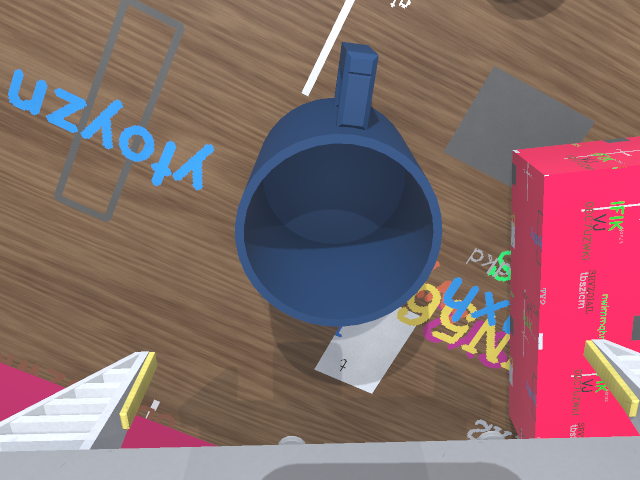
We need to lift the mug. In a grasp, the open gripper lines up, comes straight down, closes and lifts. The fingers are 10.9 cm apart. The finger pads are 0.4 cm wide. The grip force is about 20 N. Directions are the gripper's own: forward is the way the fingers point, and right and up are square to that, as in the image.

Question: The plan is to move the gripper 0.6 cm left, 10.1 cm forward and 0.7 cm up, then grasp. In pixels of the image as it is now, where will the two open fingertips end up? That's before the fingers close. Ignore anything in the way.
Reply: (203, 204) and (468, 196)

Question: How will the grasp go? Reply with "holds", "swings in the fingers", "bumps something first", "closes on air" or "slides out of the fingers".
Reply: holds

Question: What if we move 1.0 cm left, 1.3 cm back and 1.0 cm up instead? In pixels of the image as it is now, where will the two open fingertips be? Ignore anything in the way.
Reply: (90, 356) and (568, 343)

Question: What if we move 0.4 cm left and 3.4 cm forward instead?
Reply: (172, 296) and (525, 286)

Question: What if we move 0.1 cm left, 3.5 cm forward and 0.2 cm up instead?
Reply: (181, 289) and (534, 279)

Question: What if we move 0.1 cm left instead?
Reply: (153, 358) and (581, 347)
